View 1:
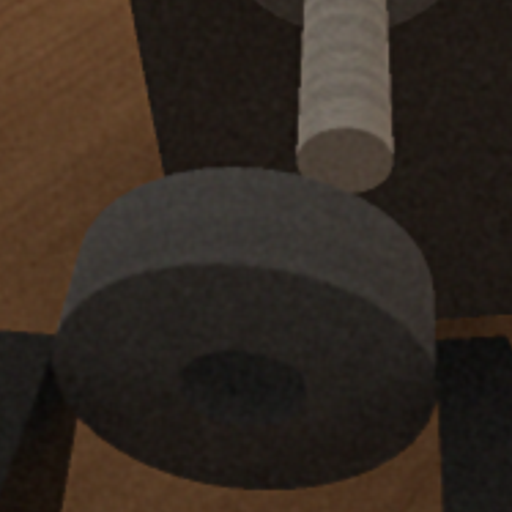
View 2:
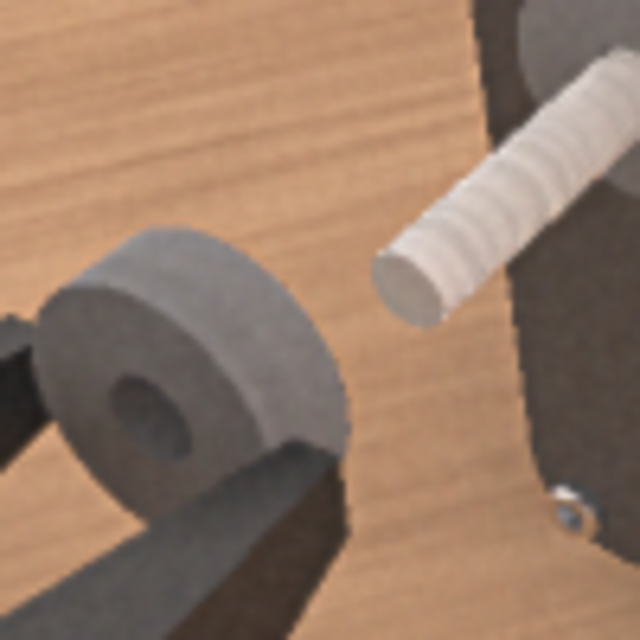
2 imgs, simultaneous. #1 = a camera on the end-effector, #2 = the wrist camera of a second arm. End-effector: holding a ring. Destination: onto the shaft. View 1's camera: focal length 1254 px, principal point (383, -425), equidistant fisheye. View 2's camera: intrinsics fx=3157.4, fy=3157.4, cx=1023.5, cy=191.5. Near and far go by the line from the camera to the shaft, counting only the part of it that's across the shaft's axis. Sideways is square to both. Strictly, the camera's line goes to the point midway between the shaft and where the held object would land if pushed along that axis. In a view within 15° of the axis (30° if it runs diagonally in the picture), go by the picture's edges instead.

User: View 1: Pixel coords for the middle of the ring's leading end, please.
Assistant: (254, 291)
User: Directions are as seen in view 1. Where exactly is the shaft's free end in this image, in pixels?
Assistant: (345, 161)
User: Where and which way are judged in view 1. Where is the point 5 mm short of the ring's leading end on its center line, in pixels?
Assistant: (247, 348)
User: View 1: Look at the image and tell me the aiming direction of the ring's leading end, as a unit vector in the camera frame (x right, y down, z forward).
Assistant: [0.00, -0.25, 0.97]
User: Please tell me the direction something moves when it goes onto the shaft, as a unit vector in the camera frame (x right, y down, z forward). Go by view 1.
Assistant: [-0.02, -0.30, 0.95]
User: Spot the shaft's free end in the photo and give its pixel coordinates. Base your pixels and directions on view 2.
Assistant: (406, 291)
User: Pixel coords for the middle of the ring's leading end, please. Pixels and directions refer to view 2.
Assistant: (231, 358)
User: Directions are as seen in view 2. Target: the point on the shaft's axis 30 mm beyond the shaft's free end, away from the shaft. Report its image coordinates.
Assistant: (136, 535)
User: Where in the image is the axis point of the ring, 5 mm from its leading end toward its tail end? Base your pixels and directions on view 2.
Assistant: (184, 394)
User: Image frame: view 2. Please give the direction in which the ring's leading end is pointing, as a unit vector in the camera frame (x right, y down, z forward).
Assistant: [0.50, -0.49, 0.71]
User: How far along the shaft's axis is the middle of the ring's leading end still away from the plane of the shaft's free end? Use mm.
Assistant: 13 mm
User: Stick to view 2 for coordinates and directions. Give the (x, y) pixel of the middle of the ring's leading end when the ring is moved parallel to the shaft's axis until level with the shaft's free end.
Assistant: (345, 258)
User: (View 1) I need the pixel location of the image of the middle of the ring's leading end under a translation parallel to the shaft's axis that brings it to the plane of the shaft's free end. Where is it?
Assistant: (264, 155)
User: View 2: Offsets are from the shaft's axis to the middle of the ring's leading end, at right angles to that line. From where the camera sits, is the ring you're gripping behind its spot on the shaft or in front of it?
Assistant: Behind
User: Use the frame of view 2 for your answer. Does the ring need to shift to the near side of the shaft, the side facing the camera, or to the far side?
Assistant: near
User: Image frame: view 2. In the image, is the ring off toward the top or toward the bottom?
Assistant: Top
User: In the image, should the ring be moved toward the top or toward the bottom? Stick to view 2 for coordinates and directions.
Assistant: Bottom
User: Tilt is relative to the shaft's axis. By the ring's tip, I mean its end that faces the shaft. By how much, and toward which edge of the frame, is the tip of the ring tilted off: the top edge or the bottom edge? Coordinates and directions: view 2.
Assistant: 3° toward the bottom edge
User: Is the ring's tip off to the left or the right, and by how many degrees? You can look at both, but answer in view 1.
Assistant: The right, 2°
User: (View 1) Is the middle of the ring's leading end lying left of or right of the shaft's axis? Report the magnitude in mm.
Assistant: 6 mm left
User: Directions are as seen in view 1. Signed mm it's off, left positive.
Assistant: 6 mm
